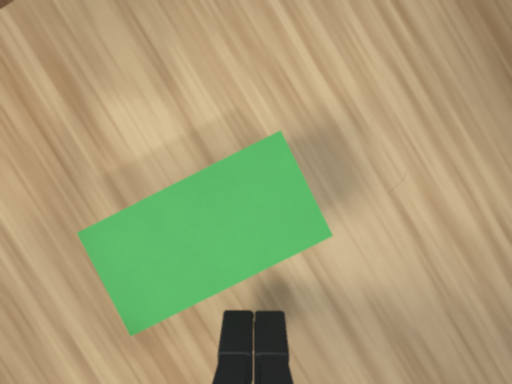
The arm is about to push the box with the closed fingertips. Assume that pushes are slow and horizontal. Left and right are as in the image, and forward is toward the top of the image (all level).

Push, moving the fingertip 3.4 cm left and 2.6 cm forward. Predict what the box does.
It slides, and turns clockwise by about 35° (seen from above).
